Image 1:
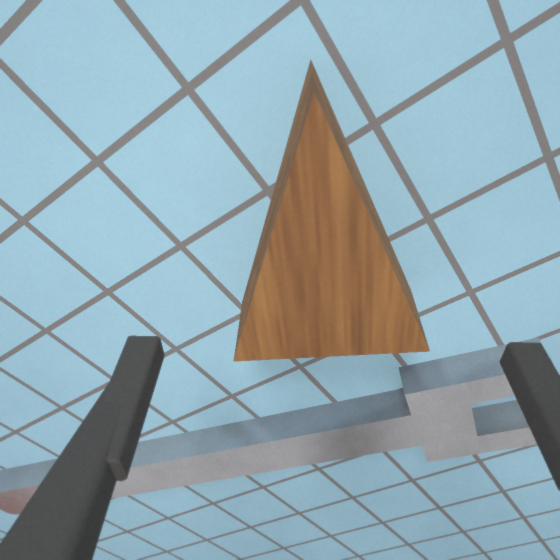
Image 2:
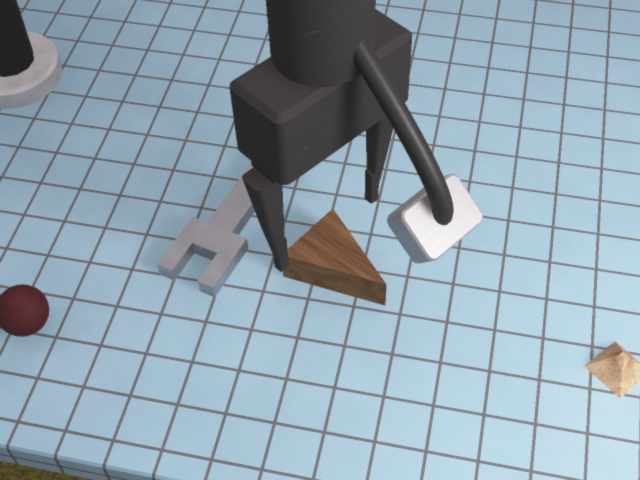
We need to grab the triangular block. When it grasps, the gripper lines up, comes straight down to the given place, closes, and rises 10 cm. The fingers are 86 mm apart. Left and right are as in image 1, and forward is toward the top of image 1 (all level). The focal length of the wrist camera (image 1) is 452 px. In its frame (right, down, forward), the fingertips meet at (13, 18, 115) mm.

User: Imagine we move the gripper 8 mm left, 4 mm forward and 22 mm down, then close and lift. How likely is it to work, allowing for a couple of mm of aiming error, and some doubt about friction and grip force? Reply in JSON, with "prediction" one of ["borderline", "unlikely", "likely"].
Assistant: {"prediction": "likely"}

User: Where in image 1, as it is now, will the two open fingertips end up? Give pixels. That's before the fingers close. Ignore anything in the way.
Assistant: (150, 278) and (450, 282)

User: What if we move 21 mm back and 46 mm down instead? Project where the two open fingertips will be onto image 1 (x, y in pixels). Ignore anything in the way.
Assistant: (201, 294) and (439, 298)
